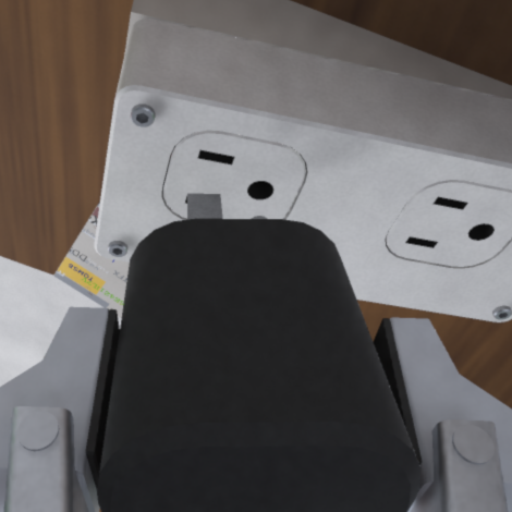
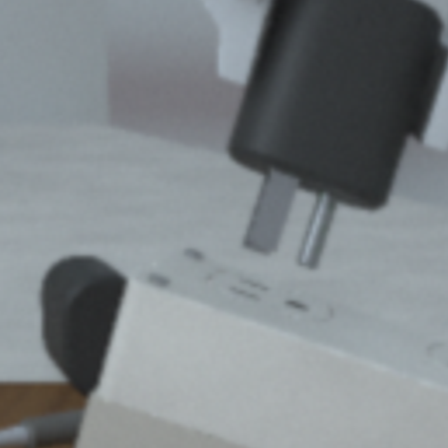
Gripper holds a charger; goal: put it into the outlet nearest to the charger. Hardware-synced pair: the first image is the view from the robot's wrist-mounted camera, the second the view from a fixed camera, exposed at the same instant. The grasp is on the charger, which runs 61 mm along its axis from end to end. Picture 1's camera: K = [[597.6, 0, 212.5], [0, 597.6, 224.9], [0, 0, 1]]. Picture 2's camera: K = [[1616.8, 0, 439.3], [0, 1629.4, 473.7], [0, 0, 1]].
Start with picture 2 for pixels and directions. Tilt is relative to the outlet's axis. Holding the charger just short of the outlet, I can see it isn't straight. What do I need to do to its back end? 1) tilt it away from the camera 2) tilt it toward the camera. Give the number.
2
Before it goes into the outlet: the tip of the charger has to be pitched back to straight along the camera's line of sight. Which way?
Away from the lens
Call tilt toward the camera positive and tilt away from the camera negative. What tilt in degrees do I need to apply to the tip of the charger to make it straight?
-14.8°
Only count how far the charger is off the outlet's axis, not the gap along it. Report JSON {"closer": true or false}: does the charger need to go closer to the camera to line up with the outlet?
{"closer": false}
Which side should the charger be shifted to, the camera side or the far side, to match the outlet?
The far side, 2 mm.
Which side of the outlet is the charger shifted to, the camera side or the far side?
The camera side, 2 mm.
